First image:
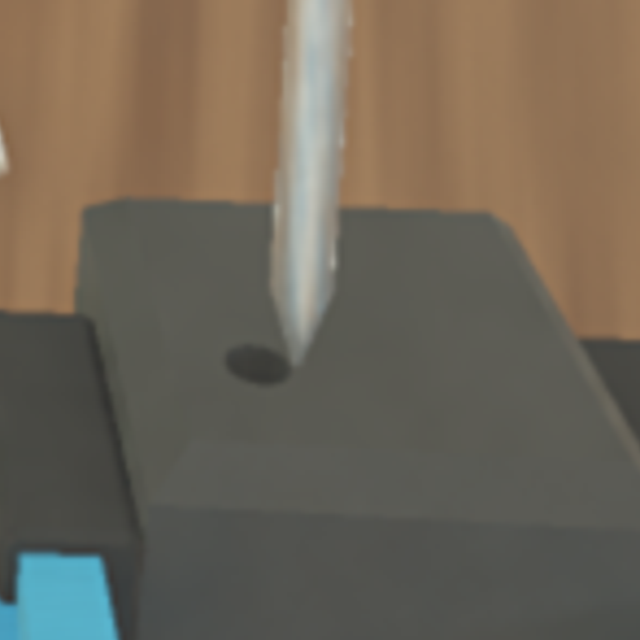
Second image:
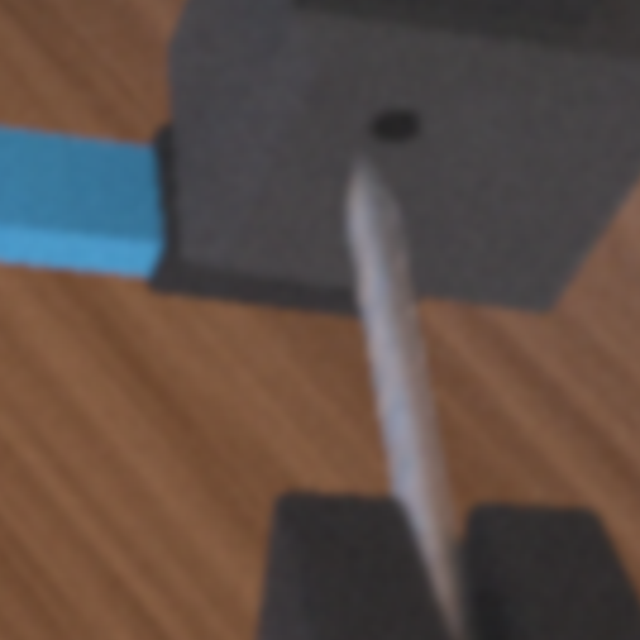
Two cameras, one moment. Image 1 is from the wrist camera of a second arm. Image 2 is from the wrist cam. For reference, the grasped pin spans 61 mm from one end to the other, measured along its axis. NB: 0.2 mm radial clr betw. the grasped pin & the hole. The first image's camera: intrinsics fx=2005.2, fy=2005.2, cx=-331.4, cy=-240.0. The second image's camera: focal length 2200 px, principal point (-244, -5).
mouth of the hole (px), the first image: (257, 364)
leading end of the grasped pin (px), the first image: (296, 362)
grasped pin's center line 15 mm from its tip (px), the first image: (312, 115)
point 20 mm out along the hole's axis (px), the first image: (297, 37)
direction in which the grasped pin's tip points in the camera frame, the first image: [0.05, 0.94, 0.33]
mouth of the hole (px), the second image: (396, 126)
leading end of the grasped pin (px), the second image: (362, 155)
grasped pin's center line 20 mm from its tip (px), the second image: (405, 400)
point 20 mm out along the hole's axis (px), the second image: (438, 378)
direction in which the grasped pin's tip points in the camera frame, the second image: [0.07, -0.68, 0.73]
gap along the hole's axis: 1.7 mm
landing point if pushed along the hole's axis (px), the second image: (359, 136)
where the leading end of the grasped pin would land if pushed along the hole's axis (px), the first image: (292, 389)
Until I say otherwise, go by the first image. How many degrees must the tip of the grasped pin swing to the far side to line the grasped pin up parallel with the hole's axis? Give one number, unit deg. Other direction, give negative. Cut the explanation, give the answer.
-1
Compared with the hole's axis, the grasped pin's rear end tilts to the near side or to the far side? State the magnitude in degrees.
1° to the near side
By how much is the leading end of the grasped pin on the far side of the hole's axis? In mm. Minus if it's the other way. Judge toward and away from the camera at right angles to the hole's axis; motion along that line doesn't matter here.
-1.6
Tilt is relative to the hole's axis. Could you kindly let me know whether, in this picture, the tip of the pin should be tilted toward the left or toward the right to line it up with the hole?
The tip should be tilted toward the left.
